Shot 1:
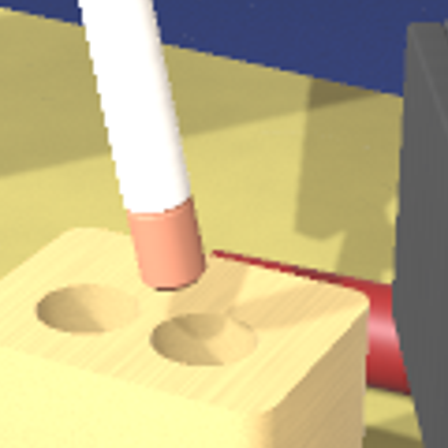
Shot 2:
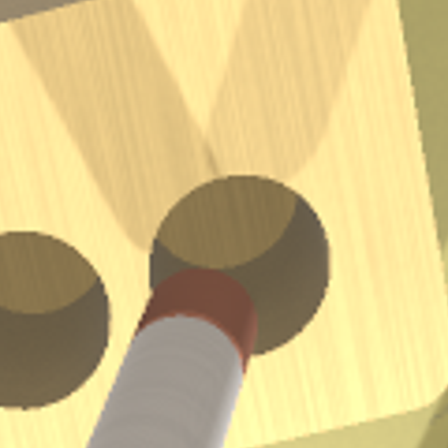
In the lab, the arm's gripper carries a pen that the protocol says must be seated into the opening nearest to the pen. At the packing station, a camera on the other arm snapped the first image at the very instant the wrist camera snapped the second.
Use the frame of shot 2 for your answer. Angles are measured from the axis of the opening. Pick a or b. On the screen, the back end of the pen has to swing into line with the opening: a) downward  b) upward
b

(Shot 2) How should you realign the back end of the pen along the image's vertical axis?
Tilt it up

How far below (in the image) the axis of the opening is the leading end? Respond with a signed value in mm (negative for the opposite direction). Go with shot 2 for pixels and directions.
+2.1

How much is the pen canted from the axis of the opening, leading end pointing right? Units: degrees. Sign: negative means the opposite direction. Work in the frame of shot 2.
+9

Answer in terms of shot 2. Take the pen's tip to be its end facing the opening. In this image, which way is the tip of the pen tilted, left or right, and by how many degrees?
Right, 9 degrees

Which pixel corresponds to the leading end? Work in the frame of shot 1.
[175, 279]

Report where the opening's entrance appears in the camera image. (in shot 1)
[204, 339]

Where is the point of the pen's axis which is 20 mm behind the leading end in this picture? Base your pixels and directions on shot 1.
[143, 131]

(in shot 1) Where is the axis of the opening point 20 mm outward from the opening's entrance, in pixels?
[206, 192]

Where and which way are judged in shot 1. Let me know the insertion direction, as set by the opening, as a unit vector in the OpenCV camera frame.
[0.00, 0.93, 0.36]

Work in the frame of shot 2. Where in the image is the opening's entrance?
[239, 268]

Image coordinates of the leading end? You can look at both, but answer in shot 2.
[201, 319]

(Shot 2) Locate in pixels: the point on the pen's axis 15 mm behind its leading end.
[174, 394]

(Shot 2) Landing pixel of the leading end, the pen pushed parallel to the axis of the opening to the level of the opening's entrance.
[197, 296]

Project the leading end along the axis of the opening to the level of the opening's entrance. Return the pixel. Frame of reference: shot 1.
[175, 337]

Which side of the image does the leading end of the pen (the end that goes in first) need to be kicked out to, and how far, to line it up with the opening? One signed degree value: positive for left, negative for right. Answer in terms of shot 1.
11°

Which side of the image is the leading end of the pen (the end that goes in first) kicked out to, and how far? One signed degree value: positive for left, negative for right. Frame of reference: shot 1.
-11°
